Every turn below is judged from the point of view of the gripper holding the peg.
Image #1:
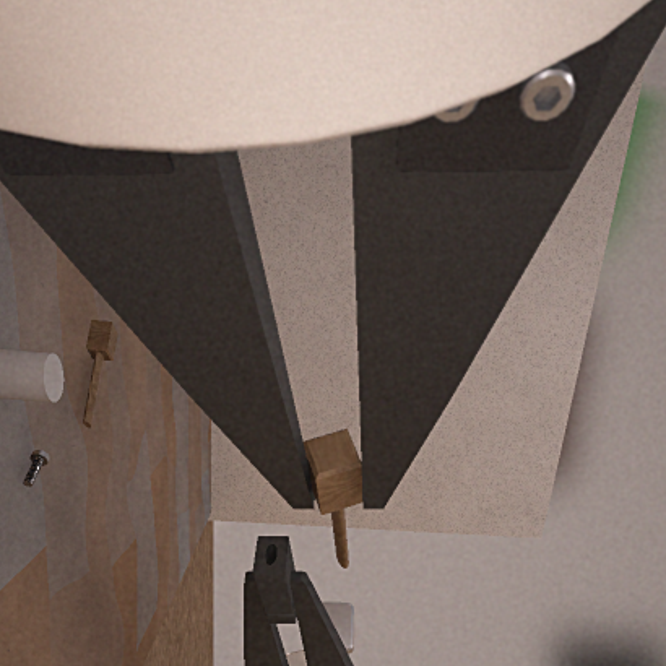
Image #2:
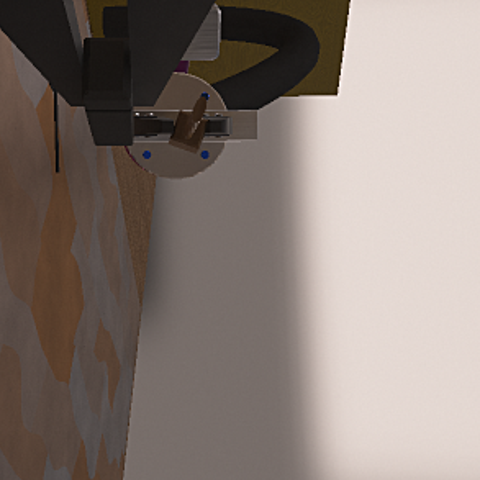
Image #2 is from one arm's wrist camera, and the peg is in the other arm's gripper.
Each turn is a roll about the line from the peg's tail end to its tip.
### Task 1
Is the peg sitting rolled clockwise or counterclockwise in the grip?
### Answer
counterclockwise
